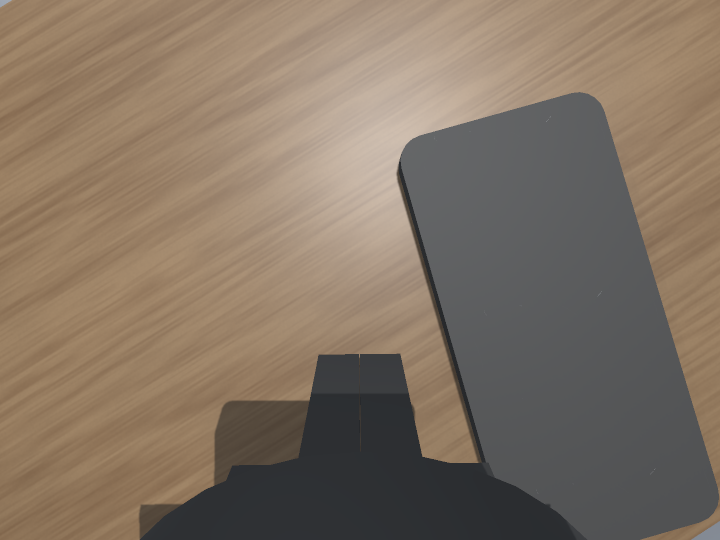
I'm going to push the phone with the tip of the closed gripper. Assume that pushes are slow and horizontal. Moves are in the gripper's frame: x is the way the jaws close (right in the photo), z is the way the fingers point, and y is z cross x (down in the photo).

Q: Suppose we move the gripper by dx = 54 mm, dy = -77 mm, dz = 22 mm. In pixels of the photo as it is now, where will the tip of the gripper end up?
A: (524, 128)

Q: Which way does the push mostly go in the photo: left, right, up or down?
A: up

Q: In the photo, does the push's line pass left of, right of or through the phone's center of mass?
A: Left of it

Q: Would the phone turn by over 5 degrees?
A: Yes
